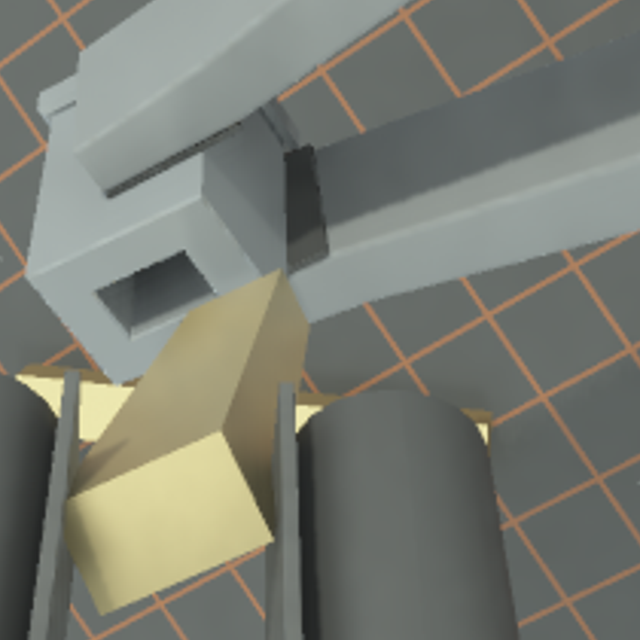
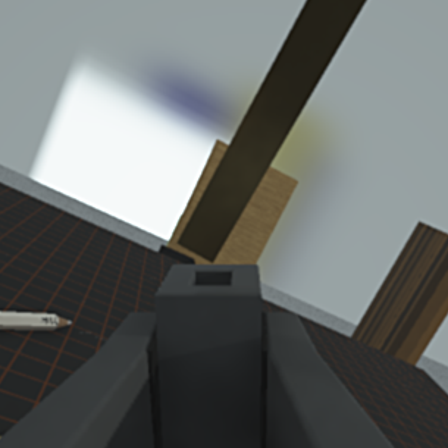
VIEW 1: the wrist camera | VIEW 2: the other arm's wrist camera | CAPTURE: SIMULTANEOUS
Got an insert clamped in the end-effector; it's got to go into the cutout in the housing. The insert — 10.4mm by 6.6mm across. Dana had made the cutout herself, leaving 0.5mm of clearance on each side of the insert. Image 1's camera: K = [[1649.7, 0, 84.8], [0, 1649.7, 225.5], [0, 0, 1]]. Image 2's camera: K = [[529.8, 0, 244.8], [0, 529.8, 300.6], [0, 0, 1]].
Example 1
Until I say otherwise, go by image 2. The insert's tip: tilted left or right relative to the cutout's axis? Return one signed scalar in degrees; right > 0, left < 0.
-28
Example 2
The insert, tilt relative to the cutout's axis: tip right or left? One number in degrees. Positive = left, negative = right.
28
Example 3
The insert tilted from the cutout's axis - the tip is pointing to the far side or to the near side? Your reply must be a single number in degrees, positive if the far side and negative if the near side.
16
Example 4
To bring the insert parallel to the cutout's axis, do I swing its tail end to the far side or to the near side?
far side
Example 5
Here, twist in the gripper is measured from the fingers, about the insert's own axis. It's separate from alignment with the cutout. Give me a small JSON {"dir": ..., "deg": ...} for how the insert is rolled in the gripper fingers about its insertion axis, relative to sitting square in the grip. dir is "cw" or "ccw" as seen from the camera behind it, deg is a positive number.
{"dir": "ccw", "deg": 29}
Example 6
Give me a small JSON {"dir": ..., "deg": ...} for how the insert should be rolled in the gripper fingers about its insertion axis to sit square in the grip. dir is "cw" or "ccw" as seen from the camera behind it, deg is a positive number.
{"dir": "cw", "deg": 29}
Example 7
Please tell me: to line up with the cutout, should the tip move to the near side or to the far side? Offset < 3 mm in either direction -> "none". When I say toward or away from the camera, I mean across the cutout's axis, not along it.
far side
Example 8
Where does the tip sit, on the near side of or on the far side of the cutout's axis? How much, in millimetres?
near side, 10.8 mm
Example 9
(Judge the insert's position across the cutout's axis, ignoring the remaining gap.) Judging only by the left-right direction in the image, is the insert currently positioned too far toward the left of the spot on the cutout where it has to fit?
Yes
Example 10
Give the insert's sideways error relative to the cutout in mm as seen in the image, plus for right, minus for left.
-1.9 mm
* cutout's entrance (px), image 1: (156, 296)
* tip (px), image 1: (249, 318)
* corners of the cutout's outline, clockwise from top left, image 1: (93, 293), (183, 252), (219, 299), (130, 339)
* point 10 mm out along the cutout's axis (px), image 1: (152, 357)
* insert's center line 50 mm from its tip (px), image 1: (207, 414)
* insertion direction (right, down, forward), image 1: [0.08, -0.60, 0.80]
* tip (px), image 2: (200, 241)
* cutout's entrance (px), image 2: (212, 277)
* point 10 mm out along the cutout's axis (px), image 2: (211, 225)
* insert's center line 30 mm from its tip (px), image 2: (295, 71)
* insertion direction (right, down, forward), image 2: [0.00, 0.96, 0.29]
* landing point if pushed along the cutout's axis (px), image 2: (201, 293)
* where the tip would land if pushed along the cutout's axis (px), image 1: (249, 264)
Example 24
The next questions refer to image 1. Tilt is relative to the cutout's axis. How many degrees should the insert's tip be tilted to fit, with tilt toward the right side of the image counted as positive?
-5°
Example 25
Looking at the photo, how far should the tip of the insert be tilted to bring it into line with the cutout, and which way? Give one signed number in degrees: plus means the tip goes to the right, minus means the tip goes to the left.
-5°
